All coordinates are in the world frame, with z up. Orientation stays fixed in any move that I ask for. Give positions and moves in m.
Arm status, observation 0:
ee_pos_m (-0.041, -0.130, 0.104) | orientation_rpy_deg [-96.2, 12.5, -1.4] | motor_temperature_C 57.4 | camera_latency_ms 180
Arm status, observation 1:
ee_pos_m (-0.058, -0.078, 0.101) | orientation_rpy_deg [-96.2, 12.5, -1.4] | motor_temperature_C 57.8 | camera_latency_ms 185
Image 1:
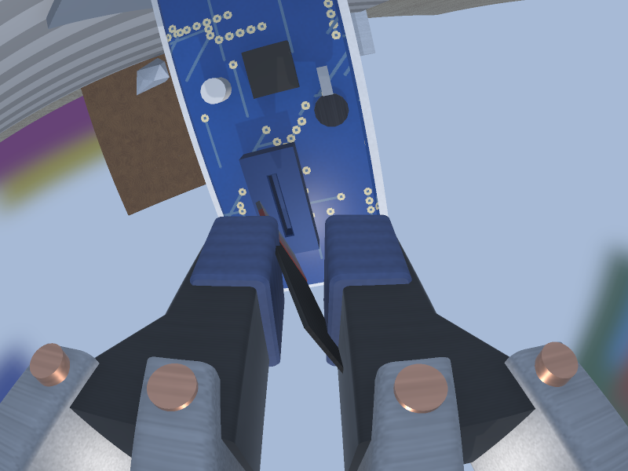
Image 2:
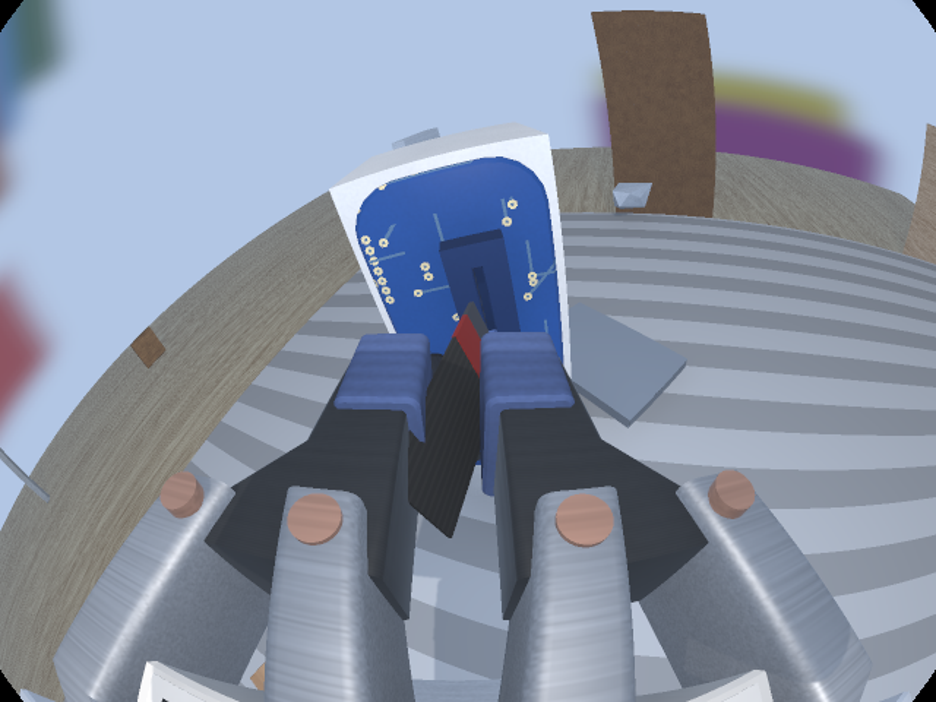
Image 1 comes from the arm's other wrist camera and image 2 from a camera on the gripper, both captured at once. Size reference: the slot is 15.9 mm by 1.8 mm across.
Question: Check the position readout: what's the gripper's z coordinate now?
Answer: 0.101
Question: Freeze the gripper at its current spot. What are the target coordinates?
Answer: (-0.058, -0.078, 0.101)
